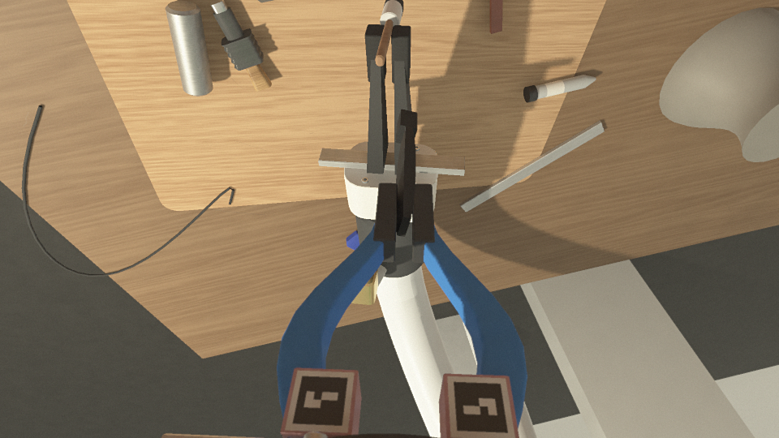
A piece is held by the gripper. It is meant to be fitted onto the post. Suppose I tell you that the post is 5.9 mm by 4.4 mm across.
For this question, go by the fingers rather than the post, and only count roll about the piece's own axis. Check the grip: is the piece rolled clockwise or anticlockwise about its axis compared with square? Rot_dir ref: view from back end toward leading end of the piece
clockwise

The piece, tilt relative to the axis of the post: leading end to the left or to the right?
left

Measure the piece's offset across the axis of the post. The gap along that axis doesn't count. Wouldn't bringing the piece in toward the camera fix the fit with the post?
Yes

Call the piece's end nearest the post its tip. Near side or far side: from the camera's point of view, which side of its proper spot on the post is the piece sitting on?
Far side

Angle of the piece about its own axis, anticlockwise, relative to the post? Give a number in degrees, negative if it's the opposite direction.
-13

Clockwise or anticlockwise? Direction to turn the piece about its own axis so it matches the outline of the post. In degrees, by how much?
13° anticlockwise

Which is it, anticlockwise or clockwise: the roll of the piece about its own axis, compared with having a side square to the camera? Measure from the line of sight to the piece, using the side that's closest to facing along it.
clockwise

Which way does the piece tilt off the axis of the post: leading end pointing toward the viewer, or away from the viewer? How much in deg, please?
5° away

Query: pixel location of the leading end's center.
x=406, y=119

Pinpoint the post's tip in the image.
x=379, y=61

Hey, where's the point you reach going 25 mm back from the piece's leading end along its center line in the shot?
x=406, y=145

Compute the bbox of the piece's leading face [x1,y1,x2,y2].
[396, 108, 417, 129]

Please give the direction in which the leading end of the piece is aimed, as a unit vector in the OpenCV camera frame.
[0.04, -0.69, 0.73]

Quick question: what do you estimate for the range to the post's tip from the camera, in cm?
21.9 cm

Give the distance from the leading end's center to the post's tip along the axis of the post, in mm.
5

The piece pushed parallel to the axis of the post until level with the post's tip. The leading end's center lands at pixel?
x=407, y=113

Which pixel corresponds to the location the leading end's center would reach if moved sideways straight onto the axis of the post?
x=378, y=67
